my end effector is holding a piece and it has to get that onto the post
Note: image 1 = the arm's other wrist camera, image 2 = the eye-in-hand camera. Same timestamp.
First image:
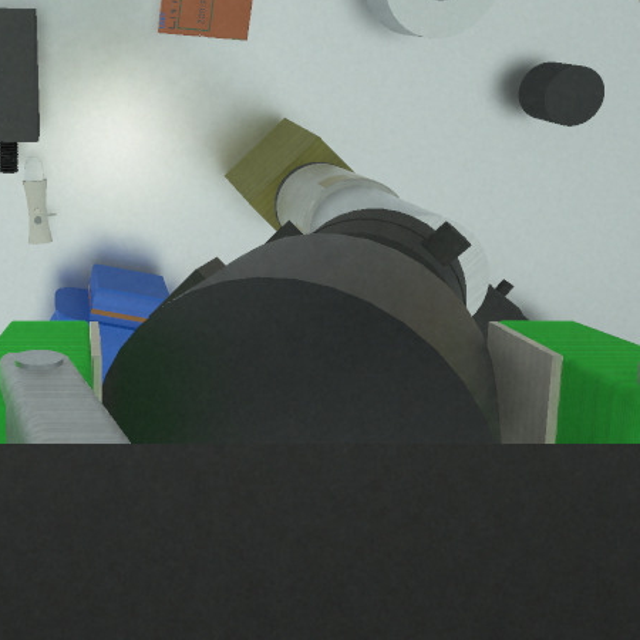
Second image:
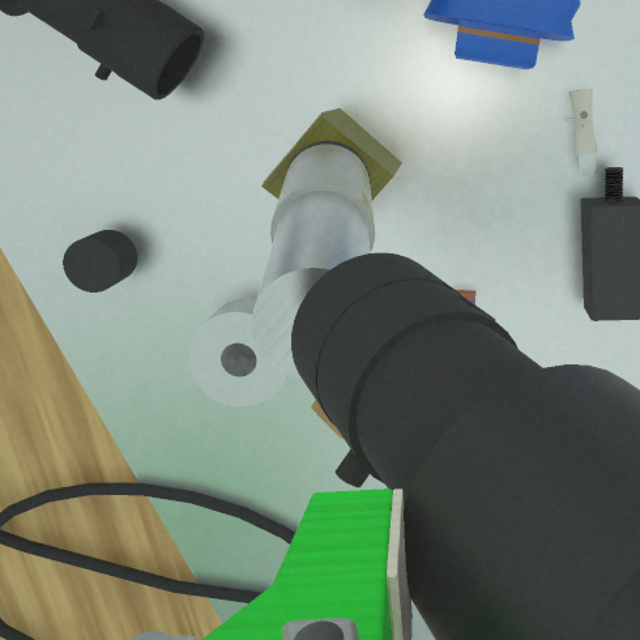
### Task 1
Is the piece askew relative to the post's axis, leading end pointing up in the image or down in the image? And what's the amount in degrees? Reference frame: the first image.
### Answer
0°
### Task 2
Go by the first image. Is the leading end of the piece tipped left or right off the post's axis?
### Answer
right
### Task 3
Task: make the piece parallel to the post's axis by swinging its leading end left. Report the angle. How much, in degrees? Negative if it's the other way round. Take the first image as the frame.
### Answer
19
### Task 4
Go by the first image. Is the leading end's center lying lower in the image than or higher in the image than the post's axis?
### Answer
lower
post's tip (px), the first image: (424, 277)
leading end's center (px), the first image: (375, 290)
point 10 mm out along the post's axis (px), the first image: (440, 287)
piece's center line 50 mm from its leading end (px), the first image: (338, 359)
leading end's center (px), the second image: (371, 330)
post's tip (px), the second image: (314, 325)
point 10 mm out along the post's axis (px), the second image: (312, 346)
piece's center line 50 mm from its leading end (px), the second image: (494, 458)
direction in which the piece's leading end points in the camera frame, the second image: [-0.46, -0.29, 0.84]
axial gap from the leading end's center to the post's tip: 8.1 mm
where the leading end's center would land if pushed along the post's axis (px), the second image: (370, 314)
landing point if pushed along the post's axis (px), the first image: (365, 281)
